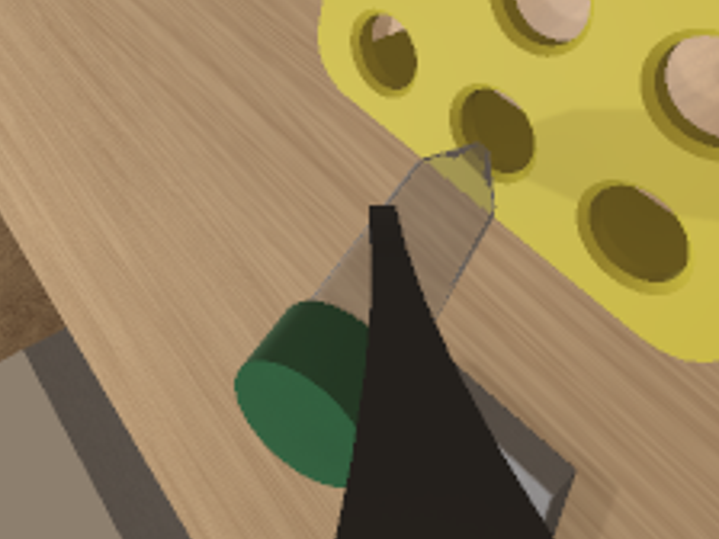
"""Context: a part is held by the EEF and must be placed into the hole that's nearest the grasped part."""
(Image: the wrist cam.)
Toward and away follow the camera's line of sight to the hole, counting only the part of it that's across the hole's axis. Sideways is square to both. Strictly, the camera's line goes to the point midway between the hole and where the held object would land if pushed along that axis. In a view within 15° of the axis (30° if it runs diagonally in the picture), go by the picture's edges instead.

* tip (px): [478, 152]
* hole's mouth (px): [490, 133]
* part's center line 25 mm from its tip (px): [441, 209]
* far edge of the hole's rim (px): [463, 149]
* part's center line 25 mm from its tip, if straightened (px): [412, 190]
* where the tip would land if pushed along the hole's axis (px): [481, 150]

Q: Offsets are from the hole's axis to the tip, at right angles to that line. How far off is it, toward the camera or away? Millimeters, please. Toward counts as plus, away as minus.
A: -6.0 mm

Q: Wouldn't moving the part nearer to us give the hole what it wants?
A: Yes

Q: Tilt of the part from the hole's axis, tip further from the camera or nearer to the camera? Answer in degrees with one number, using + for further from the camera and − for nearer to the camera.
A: +10

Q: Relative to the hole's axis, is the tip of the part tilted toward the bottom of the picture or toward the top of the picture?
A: up

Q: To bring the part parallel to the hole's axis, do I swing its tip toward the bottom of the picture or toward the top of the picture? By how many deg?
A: 16° down
